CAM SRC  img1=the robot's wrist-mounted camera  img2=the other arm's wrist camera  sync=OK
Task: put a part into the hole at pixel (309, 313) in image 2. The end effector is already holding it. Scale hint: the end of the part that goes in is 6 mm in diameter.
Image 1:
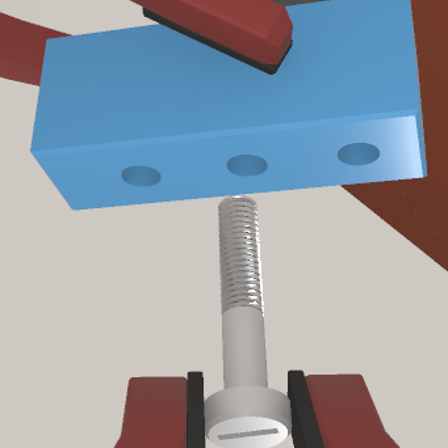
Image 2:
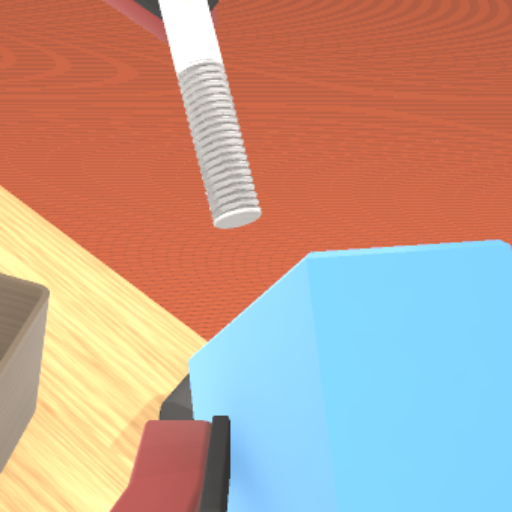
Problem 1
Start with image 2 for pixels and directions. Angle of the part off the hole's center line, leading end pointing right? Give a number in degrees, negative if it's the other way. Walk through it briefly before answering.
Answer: Leading end at [238, 220]
20 mm back along its center line: [199, 66]
If it were straight, that would be at [219, 59]
The difference has a component of 21.1 px left
At about 8.28 px/mm, that's 21.1 / 8.28 = 2.5 mm
Its tail end leans asin(2.5 / 20) = 7° that way, so its leading end points right
=> 7
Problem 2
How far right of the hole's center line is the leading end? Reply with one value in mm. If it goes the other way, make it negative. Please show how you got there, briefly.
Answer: Leading end at [238, 220], hole at [309, 313]
Gap along the axis ≈ 11.6 mm
Pushed straight in, it lands at [249, 318]
Its miss has a component of 60.5 px left
Scale that way ≈ 8.72 px/mm
Offset = 60.5 / 8.72 = 6.9 mm
=> -6.9
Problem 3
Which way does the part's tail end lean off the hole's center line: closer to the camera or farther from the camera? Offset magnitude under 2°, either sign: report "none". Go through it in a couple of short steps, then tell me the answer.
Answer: Leading end at [238, 220]
20 mm back along its center line: [199, 66]
If it were straight, that would be at [219, 59]
The difference has a component of 3.2 px farther from the camera
At about 3.08 px/mm, that's 3.2 / 3.08 = 1.0 mm
Its tail end leans asin(1.0 / 20) = 3° that way, so its leading end points closer to the camera
=> farther
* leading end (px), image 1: [237, 206]
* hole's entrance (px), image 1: [247, 165]
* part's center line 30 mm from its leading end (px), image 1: [245, 386]
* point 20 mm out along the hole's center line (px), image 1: [244, 276]
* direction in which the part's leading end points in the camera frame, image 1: [-0.01, -0.79, 0.61]
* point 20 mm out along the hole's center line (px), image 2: [288, 148]
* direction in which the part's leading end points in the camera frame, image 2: [0.24, 0.93, -0.28]
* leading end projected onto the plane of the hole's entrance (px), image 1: [239, 141]
